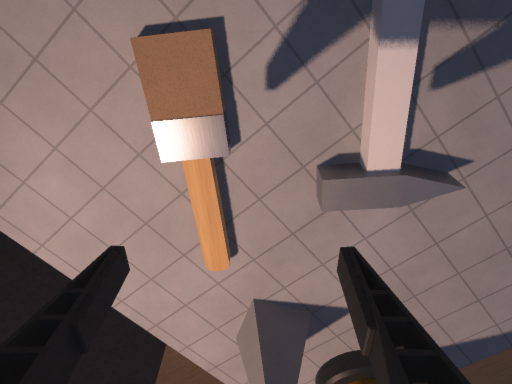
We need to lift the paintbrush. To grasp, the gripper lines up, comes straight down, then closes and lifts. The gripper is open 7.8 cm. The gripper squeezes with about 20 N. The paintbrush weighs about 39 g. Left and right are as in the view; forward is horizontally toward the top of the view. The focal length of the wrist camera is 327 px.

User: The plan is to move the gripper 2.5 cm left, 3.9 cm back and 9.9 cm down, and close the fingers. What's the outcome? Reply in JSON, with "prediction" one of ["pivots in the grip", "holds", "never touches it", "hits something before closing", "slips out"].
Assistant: {"prediction": "holds"}
